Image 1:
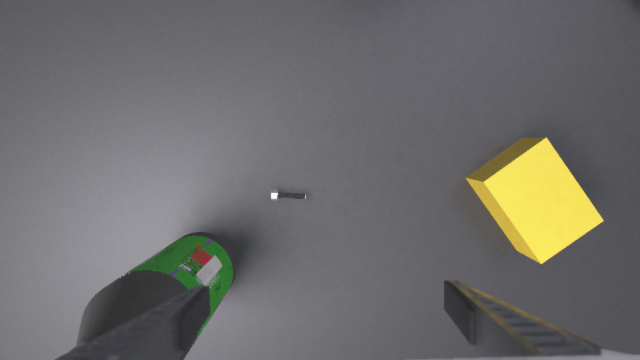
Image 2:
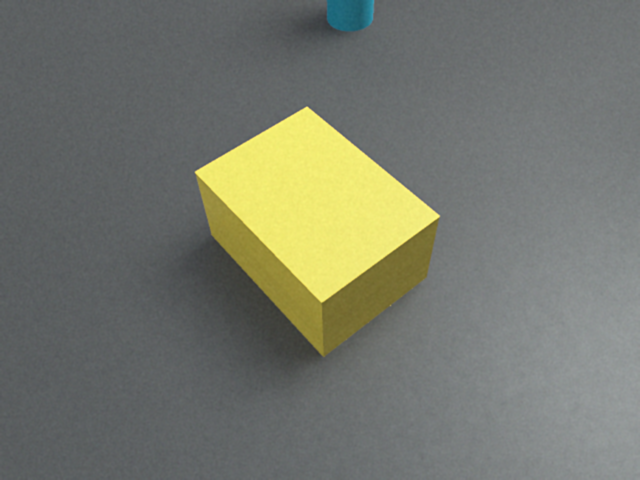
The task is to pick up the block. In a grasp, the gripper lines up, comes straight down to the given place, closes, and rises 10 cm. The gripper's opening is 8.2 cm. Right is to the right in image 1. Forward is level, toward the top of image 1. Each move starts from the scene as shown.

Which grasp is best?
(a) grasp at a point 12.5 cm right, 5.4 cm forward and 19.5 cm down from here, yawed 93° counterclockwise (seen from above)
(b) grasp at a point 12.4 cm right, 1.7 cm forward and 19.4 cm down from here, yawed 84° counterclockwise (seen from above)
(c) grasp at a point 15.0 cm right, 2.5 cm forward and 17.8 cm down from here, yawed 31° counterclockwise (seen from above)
(c)
